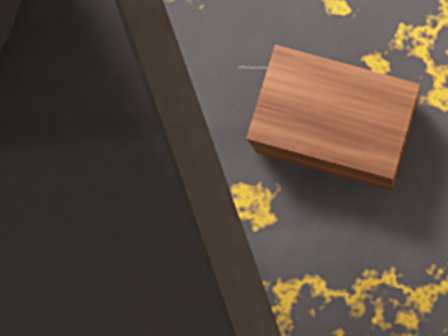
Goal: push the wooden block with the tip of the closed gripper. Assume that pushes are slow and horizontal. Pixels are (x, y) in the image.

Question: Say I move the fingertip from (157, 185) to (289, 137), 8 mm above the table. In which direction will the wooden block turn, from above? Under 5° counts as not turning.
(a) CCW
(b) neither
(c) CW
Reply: b
